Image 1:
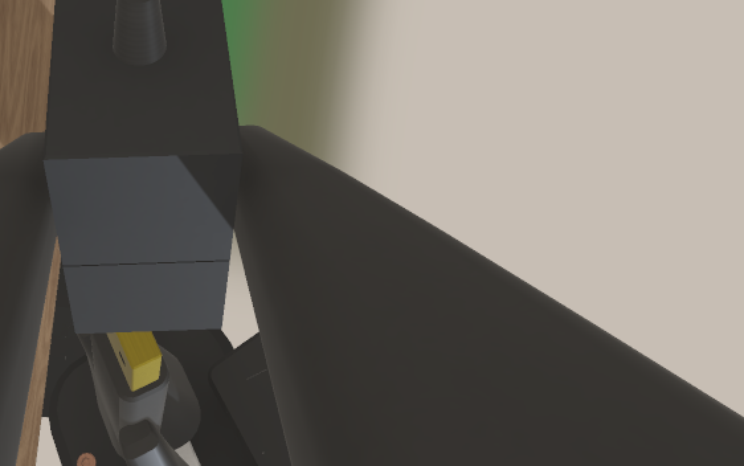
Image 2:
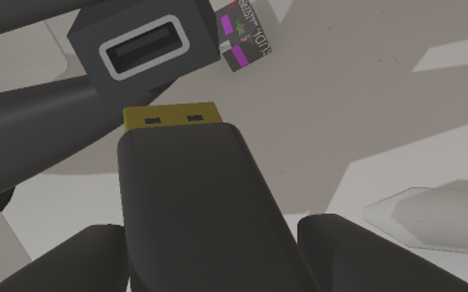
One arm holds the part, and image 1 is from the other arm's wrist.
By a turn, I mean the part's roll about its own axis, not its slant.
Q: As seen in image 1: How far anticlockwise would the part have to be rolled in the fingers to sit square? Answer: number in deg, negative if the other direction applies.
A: -2

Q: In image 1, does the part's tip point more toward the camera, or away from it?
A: Toward
